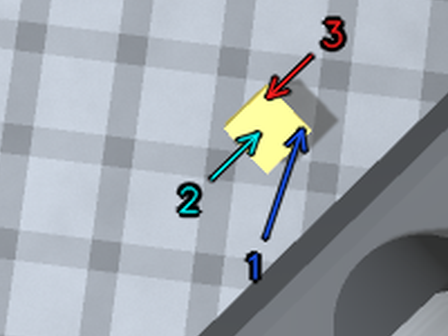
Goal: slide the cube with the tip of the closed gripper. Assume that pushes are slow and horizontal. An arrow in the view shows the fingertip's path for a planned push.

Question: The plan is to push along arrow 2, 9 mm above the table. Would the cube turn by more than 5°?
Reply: No.
